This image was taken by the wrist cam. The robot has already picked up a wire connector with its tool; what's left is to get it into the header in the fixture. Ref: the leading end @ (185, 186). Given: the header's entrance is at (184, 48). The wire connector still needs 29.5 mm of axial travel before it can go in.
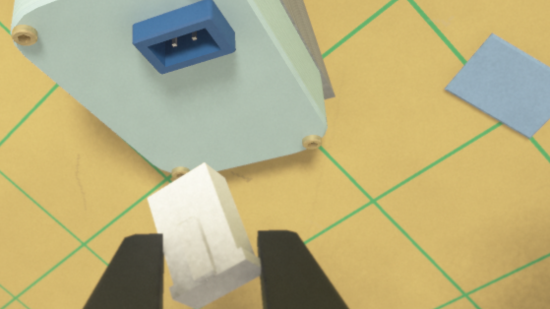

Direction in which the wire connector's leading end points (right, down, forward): [-0.28, -0.77, 0.57]
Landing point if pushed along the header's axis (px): (183, 42)
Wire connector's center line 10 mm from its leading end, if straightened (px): (186, 244)
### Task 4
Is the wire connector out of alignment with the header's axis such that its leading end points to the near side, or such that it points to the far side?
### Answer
Far side
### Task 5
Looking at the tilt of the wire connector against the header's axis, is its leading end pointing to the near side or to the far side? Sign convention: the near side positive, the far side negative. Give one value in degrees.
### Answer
-8
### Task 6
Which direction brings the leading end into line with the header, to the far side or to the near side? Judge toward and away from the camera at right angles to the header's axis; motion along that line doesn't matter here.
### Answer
Far side
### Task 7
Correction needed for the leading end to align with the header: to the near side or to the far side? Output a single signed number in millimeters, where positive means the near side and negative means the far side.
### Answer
-2
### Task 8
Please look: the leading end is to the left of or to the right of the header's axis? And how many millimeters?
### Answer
0 mm
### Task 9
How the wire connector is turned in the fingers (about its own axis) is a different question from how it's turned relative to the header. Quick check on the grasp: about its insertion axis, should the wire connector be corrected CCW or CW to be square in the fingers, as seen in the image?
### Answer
CW
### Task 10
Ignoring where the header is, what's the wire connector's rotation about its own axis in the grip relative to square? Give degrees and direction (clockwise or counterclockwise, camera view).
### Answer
30° counterclockwise
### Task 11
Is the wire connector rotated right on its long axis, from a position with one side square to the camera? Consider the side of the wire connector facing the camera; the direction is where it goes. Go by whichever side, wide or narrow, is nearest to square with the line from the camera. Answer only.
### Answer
No
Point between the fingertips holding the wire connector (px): (210, 238)
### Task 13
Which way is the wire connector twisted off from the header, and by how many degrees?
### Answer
Counterclockwise, 5°
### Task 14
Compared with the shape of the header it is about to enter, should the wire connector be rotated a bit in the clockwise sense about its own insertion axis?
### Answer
Yes
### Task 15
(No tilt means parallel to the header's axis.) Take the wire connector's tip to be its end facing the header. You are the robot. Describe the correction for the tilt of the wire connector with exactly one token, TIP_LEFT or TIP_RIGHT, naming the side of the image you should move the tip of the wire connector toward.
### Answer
TIP_RIGHT
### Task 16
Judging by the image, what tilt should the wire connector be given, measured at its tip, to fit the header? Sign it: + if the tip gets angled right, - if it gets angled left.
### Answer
15°
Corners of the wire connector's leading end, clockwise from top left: (146, 196), (204, 161), (224, 176), (169, 210)
